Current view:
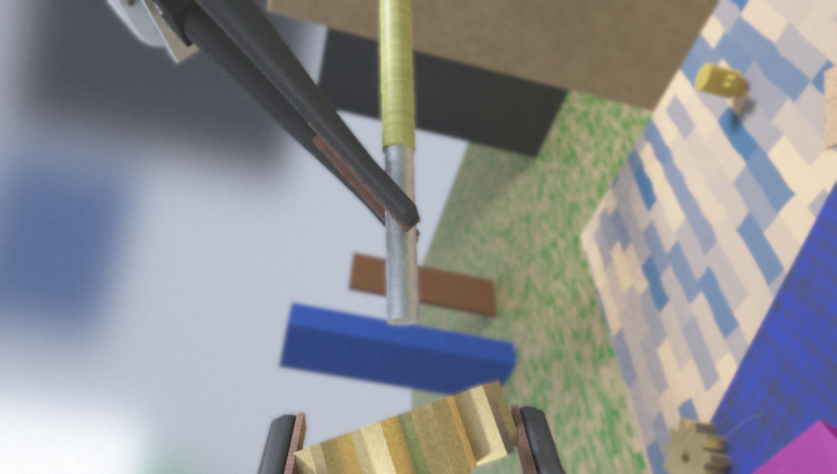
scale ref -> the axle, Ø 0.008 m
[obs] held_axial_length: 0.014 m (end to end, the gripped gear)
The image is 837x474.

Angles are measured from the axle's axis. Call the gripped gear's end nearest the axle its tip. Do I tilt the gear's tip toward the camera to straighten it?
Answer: No.
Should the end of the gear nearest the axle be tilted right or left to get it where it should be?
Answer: right
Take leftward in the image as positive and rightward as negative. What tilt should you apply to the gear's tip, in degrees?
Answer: -17°
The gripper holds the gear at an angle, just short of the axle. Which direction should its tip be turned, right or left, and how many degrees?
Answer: Right, 17 degrees
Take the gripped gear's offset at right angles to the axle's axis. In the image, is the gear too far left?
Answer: Yes
